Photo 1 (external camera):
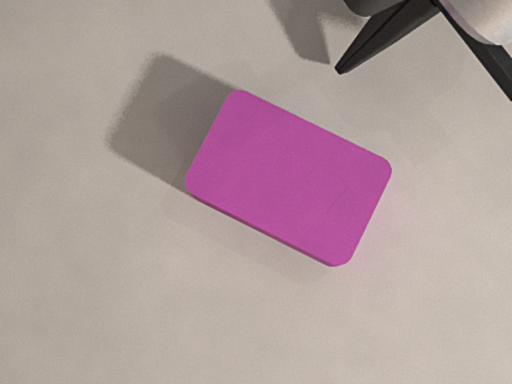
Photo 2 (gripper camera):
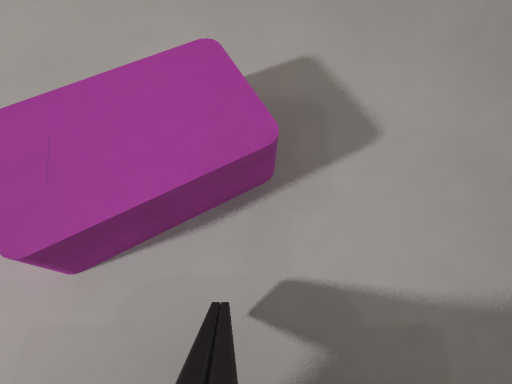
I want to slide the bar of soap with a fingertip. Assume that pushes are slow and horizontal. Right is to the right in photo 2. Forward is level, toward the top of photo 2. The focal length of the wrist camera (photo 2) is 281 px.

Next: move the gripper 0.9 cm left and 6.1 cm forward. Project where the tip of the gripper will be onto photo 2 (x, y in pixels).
(206, 139)

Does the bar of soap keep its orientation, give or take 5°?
No
